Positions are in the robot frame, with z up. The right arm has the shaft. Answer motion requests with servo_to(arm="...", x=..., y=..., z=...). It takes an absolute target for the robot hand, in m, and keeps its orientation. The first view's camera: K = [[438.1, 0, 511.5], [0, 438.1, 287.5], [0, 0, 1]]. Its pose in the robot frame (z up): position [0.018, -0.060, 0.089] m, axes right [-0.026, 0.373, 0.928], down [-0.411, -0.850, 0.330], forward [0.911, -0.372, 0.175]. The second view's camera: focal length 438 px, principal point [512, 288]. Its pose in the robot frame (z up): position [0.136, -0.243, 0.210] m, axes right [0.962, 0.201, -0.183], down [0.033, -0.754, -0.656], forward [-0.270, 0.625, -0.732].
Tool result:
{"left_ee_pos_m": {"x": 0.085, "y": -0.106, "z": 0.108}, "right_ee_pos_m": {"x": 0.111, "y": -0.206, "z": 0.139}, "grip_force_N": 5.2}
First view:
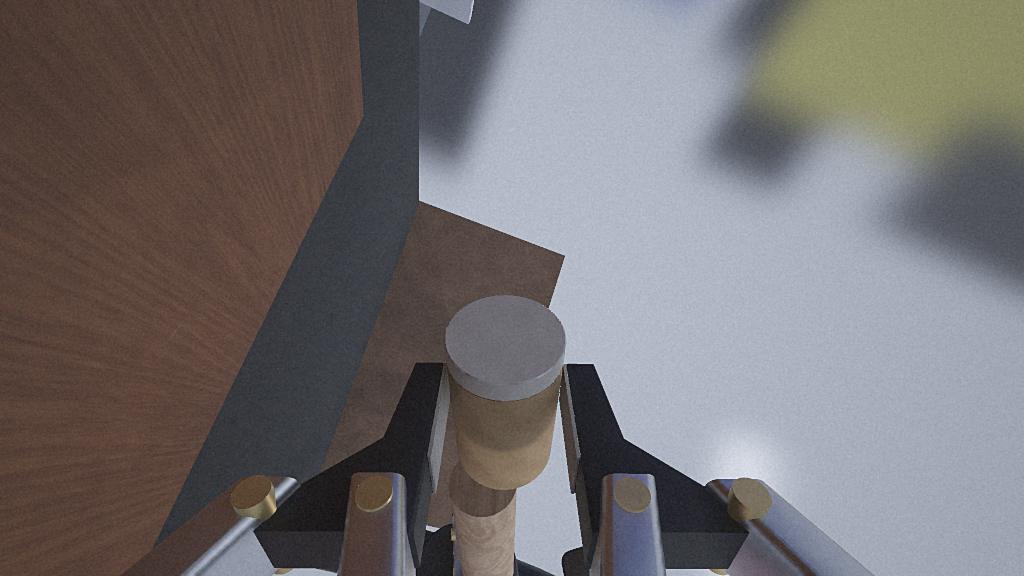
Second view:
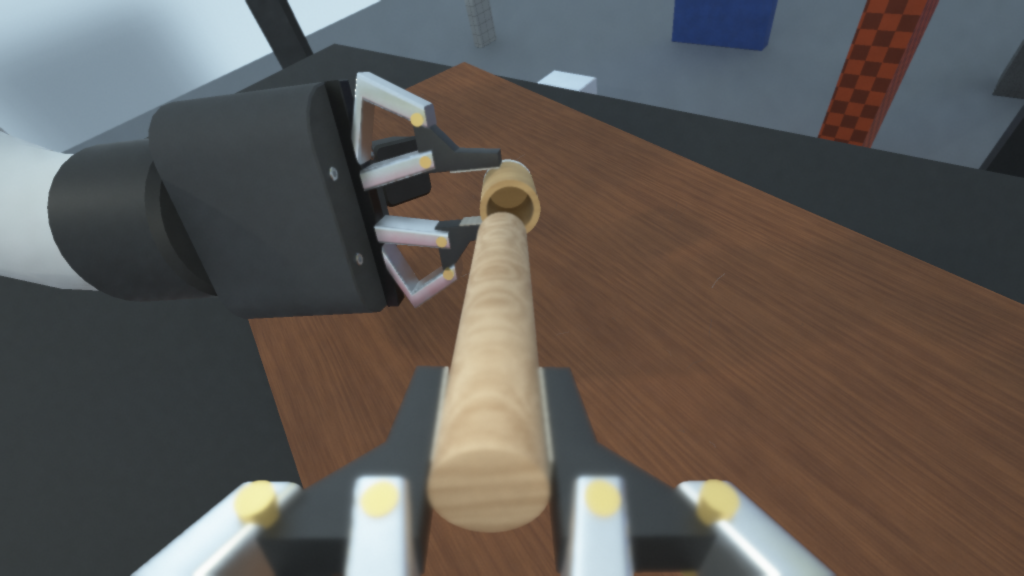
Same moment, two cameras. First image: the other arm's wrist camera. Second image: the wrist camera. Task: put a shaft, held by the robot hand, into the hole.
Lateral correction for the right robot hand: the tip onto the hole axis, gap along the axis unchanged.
servo_to(arm="right", x=0.114, y=-0.203, z=0.143)
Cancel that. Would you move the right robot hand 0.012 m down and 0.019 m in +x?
servo_to(arm="right", x=0.130, y=-0.206, z=0.127)
